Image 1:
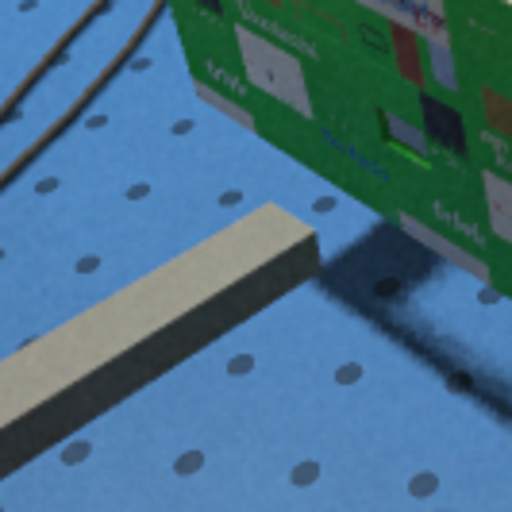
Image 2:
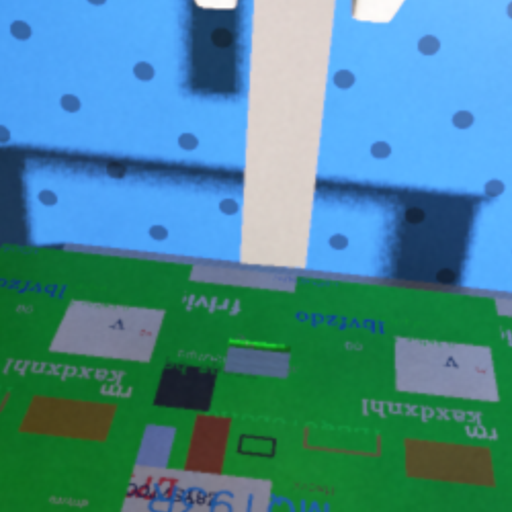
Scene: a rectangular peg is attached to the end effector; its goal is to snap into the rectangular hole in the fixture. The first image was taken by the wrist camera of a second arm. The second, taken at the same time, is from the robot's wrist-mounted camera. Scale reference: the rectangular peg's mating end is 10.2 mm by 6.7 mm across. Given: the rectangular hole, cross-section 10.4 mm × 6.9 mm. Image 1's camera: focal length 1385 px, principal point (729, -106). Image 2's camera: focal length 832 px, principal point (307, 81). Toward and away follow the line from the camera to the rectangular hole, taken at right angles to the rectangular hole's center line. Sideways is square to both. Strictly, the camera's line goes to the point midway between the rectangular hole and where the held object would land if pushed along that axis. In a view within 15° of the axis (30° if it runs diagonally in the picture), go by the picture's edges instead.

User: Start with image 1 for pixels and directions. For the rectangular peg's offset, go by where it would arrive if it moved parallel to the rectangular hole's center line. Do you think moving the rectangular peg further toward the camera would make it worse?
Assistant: No
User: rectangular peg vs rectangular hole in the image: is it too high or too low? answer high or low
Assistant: low
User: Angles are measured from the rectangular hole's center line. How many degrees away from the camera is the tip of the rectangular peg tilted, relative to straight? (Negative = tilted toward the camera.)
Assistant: 3.4°
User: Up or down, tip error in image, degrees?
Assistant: Down 3.9°
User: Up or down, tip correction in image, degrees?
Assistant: Up 3.9°
